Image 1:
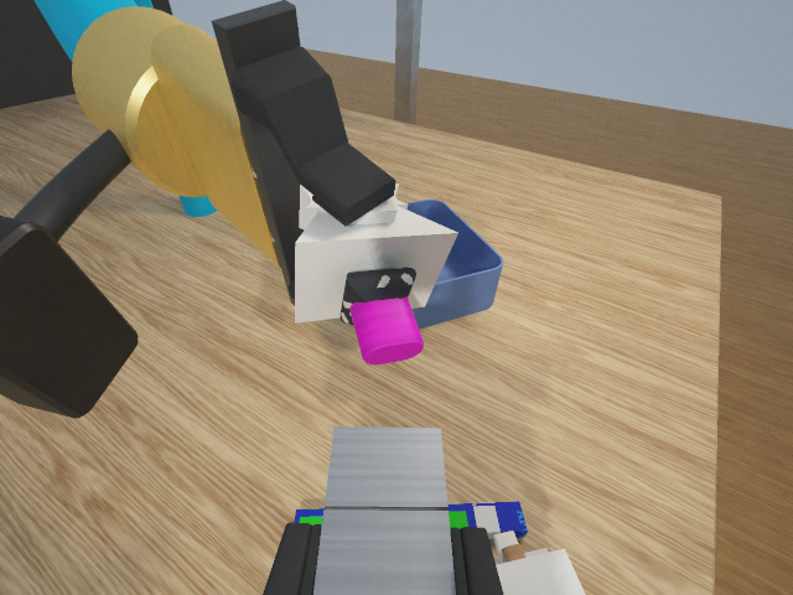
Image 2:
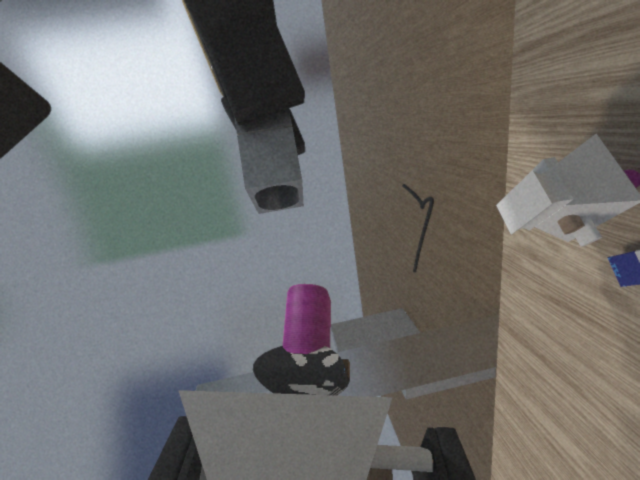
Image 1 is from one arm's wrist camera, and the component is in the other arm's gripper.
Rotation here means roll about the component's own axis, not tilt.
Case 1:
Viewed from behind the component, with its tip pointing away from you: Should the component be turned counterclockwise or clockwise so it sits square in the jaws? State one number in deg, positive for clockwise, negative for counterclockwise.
8
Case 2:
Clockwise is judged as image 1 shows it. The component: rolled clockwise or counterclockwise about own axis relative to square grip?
Clockwise
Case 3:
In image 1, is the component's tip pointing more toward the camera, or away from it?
Toward
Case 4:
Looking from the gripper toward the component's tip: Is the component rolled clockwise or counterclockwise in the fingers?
Counterclockwise
